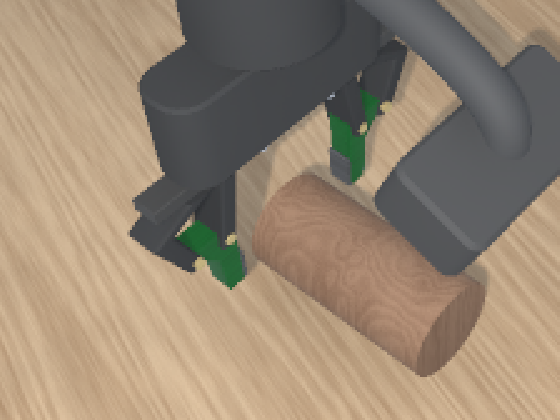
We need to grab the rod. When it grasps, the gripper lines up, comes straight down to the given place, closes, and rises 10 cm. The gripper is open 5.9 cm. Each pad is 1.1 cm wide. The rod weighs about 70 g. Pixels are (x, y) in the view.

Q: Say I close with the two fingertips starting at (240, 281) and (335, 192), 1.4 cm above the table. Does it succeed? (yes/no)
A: yes
